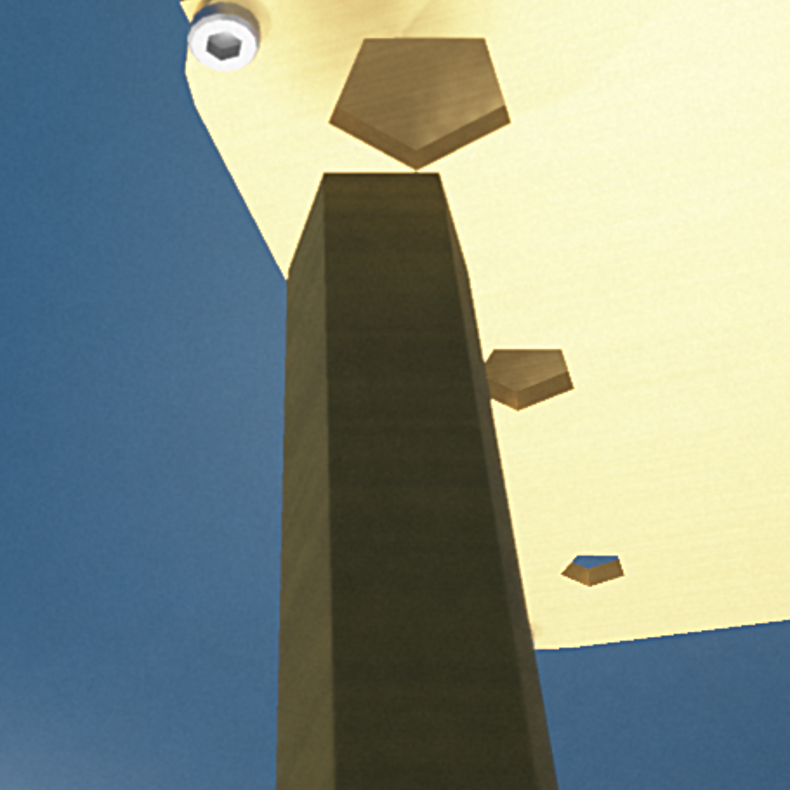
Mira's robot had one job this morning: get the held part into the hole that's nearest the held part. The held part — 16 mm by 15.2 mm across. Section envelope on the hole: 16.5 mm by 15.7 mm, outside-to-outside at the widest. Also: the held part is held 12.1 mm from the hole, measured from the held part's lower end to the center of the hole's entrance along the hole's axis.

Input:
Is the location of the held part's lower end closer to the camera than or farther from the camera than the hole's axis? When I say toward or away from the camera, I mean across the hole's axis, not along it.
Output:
farther
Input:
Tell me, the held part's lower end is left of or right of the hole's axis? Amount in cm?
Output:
left, 0.38 cm
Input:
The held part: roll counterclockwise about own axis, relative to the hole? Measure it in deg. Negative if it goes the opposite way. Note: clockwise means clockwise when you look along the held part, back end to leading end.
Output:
-1
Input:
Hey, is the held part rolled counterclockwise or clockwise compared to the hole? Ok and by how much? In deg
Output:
clockwise, 1°
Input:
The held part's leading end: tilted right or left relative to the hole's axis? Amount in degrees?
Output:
left, 2°
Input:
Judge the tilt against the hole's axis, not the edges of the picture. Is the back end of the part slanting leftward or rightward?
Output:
It slants rightward.
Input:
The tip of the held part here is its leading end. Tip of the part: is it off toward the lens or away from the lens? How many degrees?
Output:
Away from the lens, 21°
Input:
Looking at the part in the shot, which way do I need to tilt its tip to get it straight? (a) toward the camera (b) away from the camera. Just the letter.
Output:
a
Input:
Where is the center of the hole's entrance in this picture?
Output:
[420, 100]
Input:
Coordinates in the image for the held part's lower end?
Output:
[378, 244]
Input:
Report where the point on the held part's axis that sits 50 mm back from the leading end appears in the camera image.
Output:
[407, 608]
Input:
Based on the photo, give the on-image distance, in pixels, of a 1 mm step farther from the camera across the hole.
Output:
8.6
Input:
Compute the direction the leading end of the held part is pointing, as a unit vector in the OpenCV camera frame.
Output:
[0.04, -0.58, 0.81]
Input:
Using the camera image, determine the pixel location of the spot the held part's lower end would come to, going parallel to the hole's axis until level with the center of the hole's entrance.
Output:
[379, 146]
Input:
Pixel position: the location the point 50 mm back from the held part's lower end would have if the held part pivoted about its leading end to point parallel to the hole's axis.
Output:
[377, 774]
